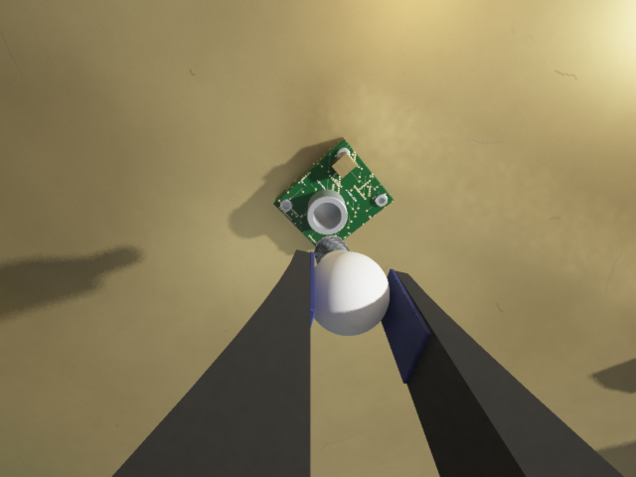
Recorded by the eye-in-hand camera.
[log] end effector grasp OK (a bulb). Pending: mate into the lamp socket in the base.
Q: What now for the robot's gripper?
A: Swing the bulb's tail end 8.0 deg to the left and 2.2 deg toward the viewer, pivoting on its leading end. Then push it straight in.
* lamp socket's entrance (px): x=327, y=216
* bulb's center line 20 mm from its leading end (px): x=340, y=276
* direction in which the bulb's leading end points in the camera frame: [-0.13, -0.44, 0.89]
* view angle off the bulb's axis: 29.1 deg
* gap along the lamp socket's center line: 41.8 mm
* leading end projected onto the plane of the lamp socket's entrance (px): x=327, y=216
